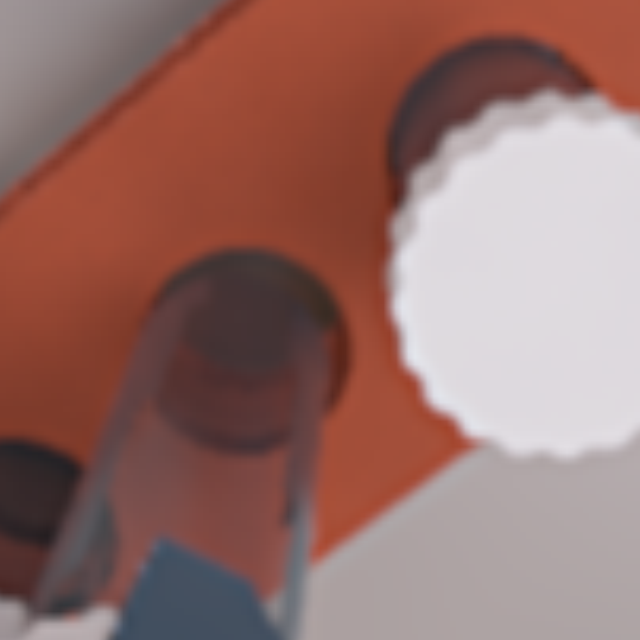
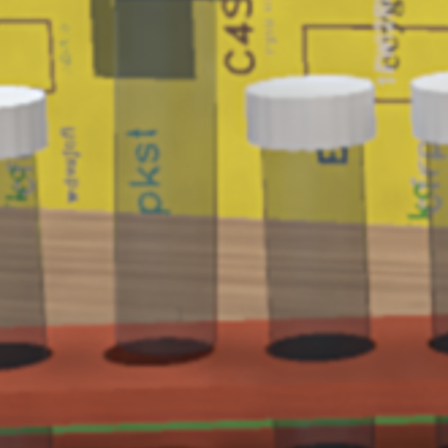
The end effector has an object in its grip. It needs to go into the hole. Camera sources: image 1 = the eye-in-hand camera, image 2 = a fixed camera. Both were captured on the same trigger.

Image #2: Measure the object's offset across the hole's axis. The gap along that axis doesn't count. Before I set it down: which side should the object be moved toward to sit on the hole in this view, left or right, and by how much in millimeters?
Left, 1.5 millimeters
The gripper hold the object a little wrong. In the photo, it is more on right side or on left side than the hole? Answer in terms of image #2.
Right side
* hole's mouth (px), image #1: x=245, y=354
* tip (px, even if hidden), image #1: x=232, y=367
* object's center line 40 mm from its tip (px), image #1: x=194, y=522
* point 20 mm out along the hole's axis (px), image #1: x=240, y=418
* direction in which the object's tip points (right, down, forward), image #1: [0.05, -0.50, 0.86]
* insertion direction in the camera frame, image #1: [0.00, -0.49, 0.87]
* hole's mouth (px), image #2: x=158, y=351
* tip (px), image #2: x=165, y=344
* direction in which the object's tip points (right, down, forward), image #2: [-0.01, 0.98, 0.18]
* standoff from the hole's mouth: 1.5 mm
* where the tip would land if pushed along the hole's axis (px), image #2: x=166, y=351
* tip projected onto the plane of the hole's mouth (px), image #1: x=233, y=362
